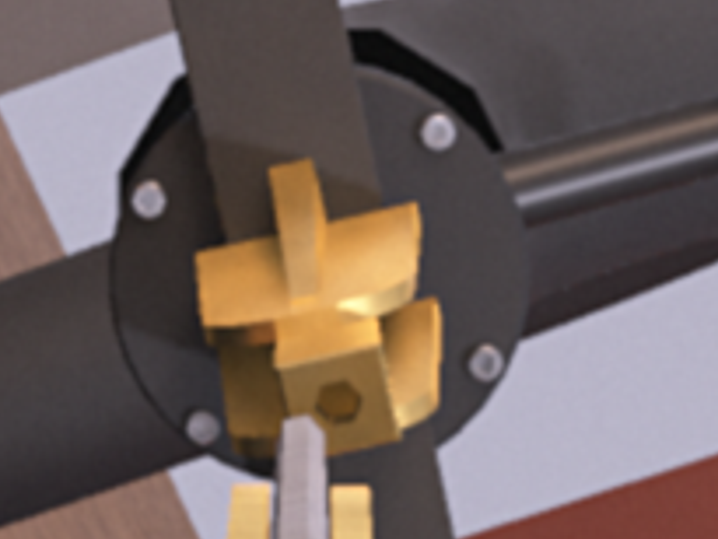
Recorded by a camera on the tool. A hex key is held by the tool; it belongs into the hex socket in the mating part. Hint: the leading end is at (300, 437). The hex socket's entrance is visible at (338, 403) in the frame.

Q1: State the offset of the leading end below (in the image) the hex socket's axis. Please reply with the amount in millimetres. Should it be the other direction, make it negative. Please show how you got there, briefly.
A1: Leading end at (300, 437), hex socket at (338, 403)
Gap along the axis ≈ 19.7 mm
Pushed straight in, it lands at (301, 400)
Its miss has a component of 2.9 px up in the image
Scale that way ≈ 9.75 px/mm
Offset = 2.9 / 9.75 = 0.3 mm
=> -0.3

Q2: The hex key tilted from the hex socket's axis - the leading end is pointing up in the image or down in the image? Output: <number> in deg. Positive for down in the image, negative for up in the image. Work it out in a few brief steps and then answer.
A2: Leading end at (300, 437)
30 mm back along its center line: (299, 508)
If it were straight, that would be at (298, 508)
The difference has a component of 0.3 px up in the image
At about 12.22 px/mm, that's 0.3 / 12.22 = 0.0 mm
Its back end leans asin(0.0 / 30) = 0° that way
=> 0

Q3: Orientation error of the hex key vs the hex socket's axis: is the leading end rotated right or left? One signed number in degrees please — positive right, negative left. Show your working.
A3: Leading end at (300, 437)
30 mm back along its center line: (299, 508)
If it were straight, that would be at (298, 508)
The difference has a component of 0.5 px right
At about 12.55 px/mm, that's 0.5 / 12.55 = 0.0 mm
Its back end leans asin(0.0 / 30) = 0° that way
=> 0

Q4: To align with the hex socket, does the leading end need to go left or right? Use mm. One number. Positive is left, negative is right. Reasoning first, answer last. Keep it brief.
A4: Leading end at (300, 437), hex socket at (338, 403)
Gap along the axis ≈ 19.7 mm
Pushed straight in, it lands at (301, 400)
Its miss has a component of 36.9 px left
Scale that way ≈ 9.9 px/mm
Offset = 36.9 / 9.9 = 3.7 mm
=> -3.7

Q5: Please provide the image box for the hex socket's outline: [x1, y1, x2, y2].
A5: [314, 380, 361, 426]

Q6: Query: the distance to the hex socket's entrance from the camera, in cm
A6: 22.9 cm

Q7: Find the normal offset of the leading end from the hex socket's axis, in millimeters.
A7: 3.7

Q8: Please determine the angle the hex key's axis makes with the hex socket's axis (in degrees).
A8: 0
